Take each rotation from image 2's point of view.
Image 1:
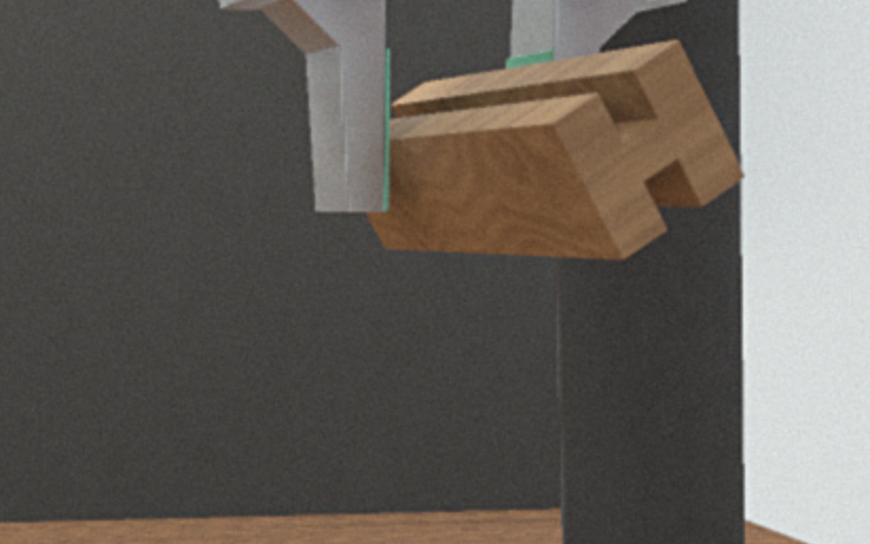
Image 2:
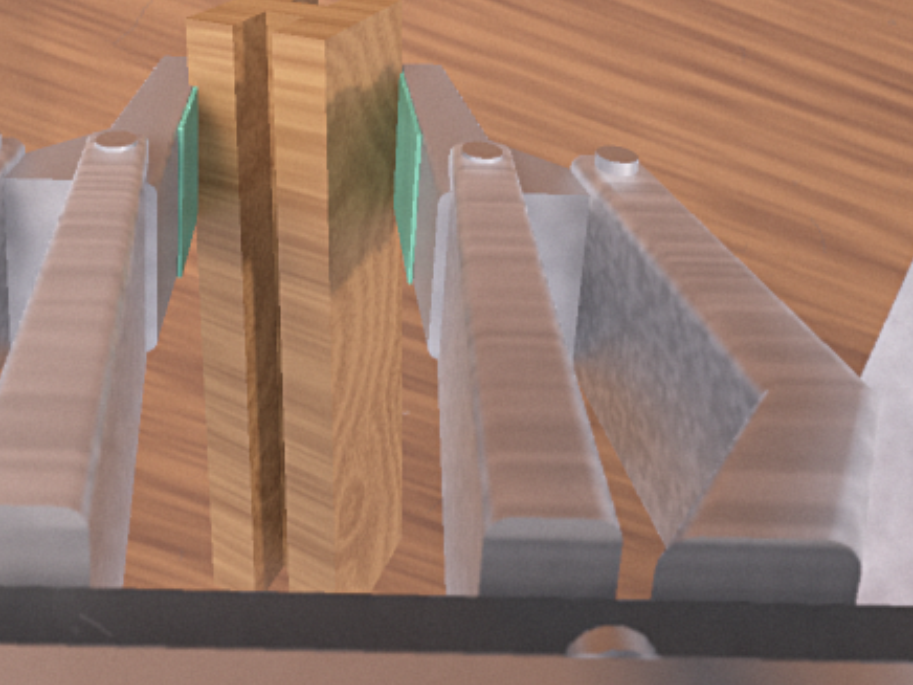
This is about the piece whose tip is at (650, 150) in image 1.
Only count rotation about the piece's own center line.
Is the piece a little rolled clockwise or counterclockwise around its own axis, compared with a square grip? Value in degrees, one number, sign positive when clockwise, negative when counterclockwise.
31
